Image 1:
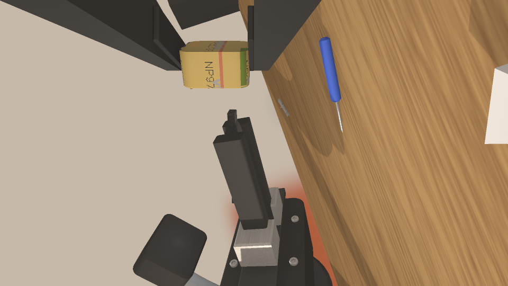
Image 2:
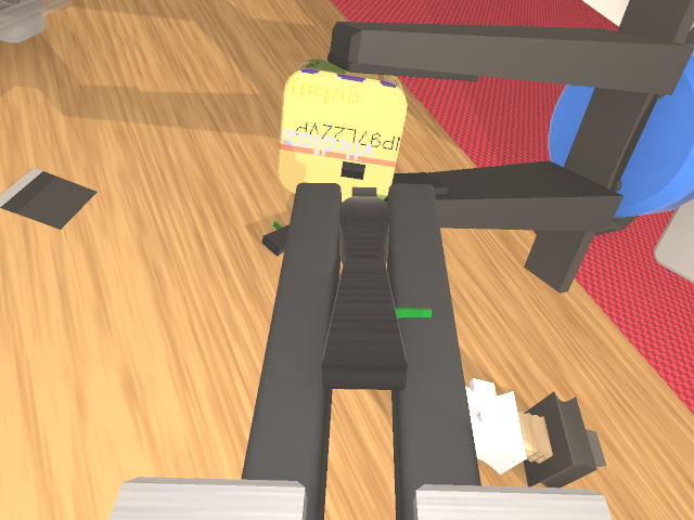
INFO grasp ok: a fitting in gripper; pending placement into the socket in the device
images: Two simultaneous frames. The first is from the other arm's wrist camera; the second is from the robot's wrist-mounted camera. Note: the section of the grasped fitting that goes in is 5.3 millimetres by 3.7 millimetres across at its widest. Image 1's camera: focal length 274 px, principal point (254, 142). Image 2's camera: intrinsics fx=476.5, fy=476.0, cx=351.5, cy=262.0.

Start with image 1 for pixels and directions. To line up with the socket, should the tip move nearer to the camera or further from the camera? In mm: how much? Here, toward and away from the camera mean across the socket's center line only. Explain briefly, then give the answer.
Image 1: tip at (231, 111), socket at (230, 82)
Image 2: tip at (364, 194), socket at (353, 170)
Let g be the gap along the axis, d the offset away from image 1's camera, and s the offset to the right in image 1
s ≈ -0.1 mm
In image 1 it looks 14.2 mm out along the axis: 0.96 g - 0.29 d = 14.2
In image 2 it looks 2.9 mm across the axis (right is positive): -0.99 d - 0.17 s = 2.9
Solving: g = 13.9 mm, d = -2.9 mm
Answer: further, 2.9 mm

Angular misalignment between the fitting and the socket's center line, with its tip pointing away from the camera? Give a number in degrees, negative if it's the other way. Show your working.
Tip at (231, 111)
10 mm back along its center line: (233, 129)
If it were straight, that would be at (232, 129)
The difference has a component of 0.1 px nearer to the camera
At about 0.86 px/mm, that's 0.1 / 0.86 = 0.1 mm
Its back end leans asin(0.1 / 10) = 1° that way, so its tip points further from the camera
Answer: 1

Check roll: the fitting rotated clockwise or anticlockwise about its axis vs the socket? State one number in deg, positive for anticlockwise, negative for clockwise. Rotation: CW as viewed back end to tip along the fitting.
9

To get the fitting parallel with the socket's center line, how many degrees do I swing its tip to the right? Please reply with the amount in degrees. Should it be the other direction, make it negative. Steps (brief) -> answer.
Tip at (231, 111)
10 mm back along its center line: (233, 129)
If it were straight, that would be at (232, 129)
The difference has a component of 0.4 px to the right
At about 1.94 px/mm, that's 0.4 / 1.94 = 0.2 mm
Its back end leans asin(0.2 / 10) = 1° that way, so its tip points to the left
Answer: 1

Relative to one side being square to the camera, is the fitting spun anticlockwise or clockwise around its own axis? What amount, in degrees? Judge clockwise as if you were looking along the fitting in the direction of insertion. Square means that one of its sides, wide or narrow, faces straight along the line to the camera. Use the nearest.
Hard to tell from this view: probably between 22 deg clockwise and 22 deg anticlockwise. I'd look again from closer, or from another side.
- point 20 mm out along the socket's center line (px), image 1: (232, 120)
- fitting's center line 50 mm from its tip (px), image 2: (364, 347)
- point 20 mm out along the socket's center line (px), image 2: (350, 203)
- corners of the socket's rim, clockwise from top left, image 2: (342, 161), (365, 164), (363, 179), (340, 176)
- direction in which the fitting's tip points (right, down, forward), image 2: [0.02, -0.53, 0.85]
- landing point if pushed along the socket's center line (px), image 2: (364, 172)
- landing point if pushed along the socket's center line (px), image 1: (230, 83)

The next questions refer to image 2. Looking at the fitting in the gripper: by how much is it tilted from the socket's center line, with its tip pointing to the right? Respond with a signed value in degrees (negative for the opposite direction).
0
